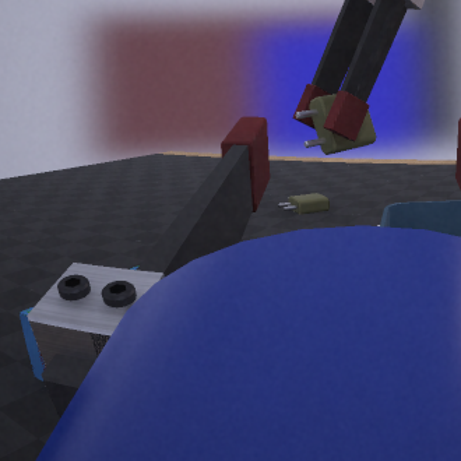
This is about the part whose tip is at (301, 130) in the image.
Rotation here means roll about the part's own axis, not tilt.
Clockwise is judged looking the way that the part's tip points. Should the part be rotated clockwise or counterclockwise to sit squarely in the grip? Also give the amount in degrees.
counterclockwise, 25 deg
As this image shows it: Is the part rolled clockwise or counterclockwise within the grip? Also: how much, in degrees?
counterclockwise, 25 deg
